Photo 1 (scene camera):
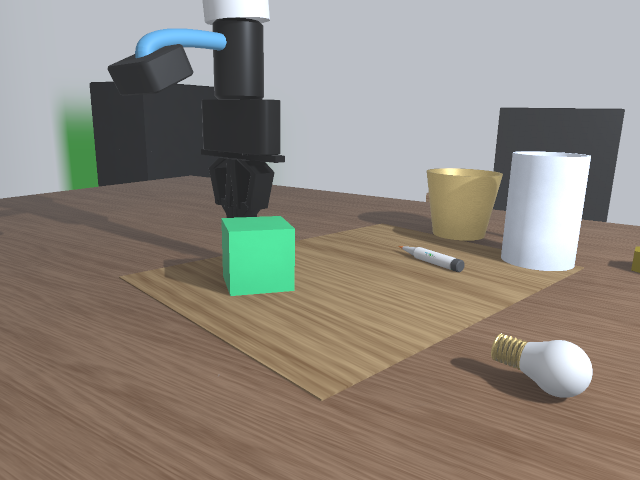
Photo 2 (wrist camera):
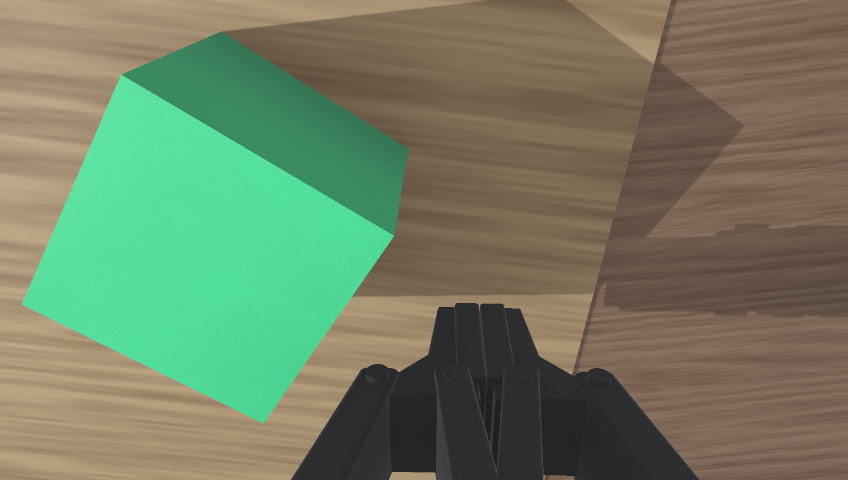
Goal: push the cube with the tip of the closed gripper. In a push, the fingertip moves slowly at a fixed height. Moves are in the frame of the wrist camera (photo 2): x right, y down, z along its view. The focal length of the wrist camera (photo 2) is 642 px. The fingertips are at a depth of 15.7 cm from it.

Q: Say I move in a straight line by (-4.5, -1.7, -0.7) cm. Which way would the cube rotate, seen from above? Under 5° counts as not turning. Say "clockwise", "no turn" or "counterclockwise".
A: clockwise
